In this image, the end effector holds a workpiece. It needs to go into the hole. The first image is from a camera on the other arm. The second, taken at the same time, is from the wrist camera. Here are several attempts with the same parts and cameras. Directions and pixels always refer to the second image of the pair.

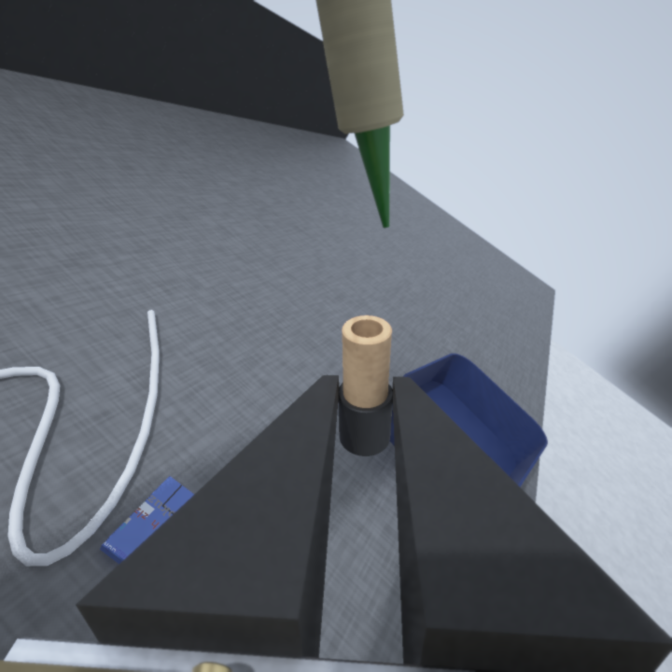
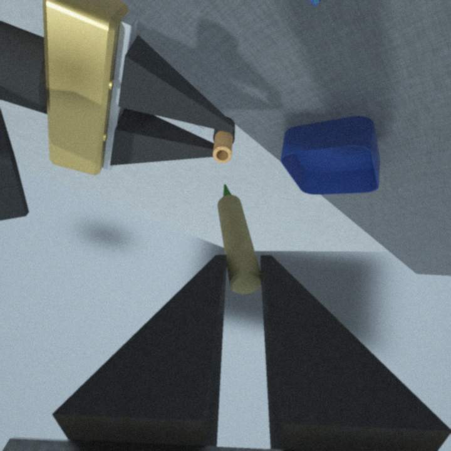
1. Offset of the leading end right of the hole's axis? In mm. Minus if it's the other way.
3.2
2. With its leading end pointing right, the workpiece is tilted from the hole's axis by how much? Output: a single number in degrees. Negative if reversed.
-8
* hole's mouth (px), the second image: [222, 155]
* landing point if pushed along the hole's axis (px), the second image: [226, 162]
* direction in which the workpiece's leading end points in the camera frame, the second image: [-0.11, -0.61, 0.78]
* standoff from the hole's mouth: 24.5 mm

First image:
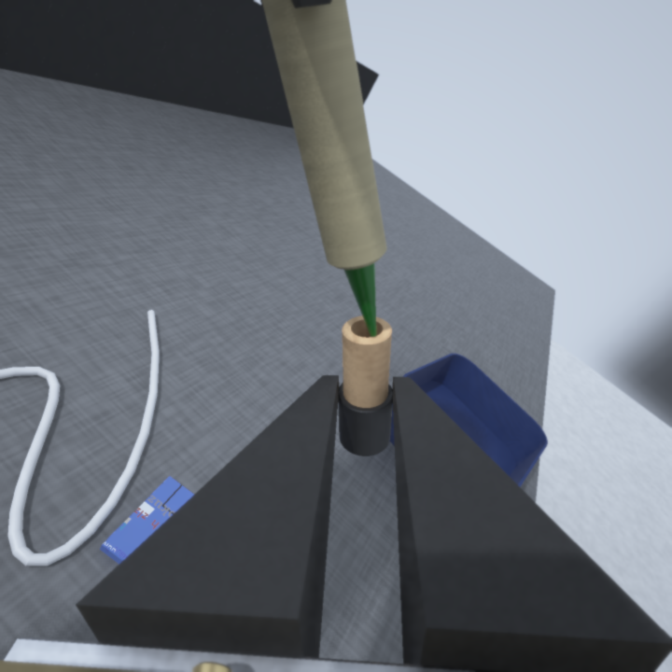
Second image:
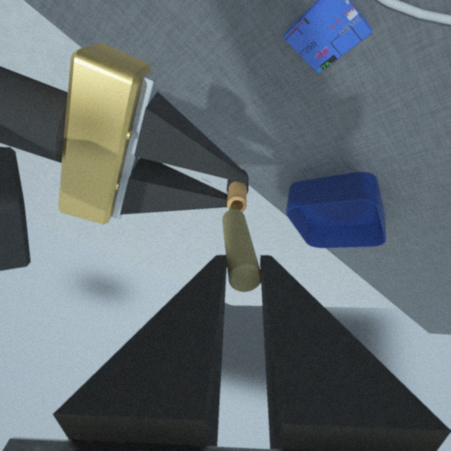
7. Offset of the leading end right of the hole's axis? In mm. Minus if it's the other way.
-3.7
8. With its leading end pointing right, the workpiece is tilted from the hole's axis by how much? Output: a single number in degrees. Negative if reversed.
-6
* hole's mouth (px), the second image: [237, 205]
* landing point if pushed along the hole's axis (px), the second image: [231, 205]
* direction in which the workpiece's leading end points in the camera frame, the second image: [-0.05, -0.43, 0.90]
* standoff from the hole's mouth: 0.3 mm
